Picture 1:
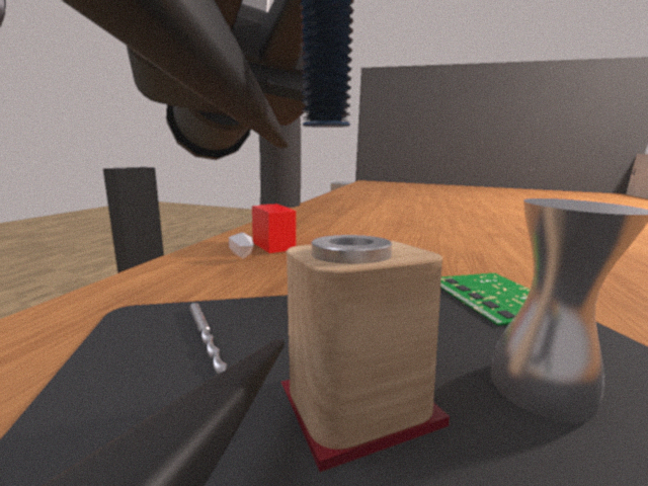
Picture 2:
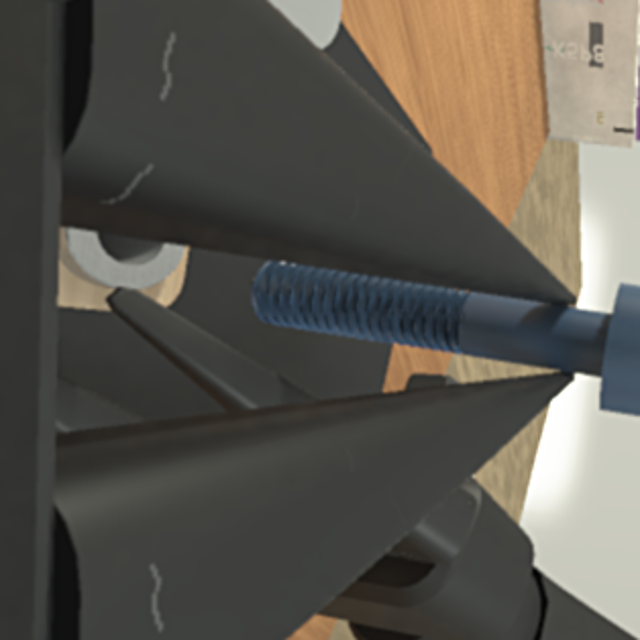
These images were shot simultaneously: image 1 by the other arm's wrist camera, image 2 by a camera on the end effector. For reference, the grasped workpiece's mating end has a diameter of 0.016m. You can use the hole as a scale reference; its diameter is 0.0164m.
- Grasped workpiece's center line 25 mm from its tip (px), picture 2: (375, 307)
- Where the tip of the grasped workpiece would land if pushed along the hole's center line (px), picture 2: (132, 274)
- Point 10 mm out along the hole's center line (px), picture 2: (169, 236)
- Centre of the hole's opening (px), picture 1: (351, 241)
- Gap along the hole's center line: 38.3 mm
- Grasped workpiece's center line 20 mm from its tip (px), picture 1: (326, 56)
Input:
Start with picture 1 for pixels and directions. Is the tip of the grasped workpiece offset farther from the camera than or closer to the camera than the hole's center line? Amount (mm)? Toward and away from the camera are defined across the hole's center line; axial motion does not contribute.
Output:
5.6 mm closer
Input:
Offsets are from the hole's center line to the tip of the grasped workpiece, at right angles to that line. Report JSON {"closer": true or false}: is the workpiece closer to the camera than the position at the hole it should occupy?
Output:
{"closer": true}
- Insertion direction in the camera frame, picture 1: [0.00, 0.98, 0.18]
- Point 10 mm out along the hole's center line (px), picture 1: (351, 213)
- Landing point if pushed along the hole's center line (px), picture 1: (326, 244)
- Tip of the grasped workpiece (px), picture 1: (326, 126)
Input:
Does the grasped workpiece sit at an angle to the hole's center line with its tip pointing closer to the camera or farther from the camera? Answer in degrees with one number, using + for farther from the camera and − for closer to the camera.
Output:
6
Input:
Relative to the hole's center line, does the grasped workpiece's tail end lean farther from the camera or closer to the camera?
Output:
Closer
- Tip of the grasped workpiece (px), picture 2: (272, 291)
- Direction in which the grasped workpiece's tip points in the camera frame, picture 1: [0.00, 0.96, 0.29]
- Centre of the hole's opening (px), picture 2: (133, 232)
